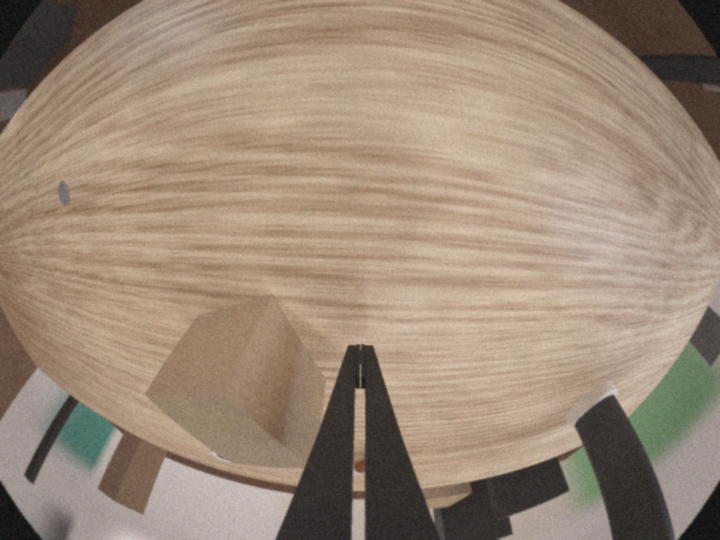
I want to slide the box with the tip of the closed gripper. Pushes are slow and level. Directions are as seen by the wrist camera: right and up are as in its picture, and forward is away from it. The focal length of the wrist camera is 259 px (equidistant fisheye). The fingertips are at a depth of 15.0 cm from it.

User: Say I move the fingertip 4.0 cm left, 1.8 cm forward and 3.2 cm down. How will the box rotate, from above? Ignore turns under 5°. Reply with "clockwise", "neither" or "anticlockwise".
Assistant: clockwise

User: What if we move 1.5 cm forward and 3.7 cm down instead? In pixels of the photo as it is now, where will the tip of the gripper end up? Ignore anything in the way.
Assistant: [360, 393]

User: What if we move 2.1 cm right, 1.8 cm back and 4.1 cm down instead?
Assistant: [396, 422]

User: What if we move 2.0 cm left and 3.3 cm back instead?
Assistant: [318, 370]
